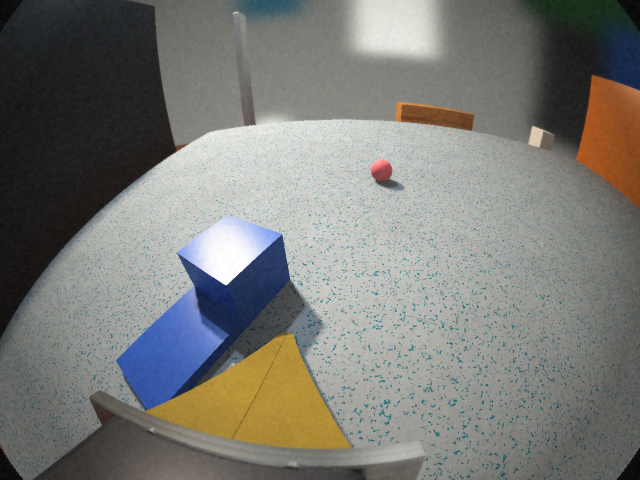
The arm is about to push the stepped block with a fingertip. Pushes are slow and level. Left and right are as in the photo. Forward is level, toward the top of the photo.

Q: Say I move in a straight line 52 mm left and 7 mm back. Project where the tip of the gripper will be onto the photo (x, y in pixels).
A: (204, 341)

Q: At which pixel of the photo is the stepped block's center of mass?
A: (218, 288)

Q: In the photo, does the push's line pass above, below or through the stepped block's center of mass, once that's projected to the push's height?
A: Below it

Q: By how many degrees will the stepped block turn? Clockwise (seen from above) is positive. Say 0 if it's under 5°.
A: 14
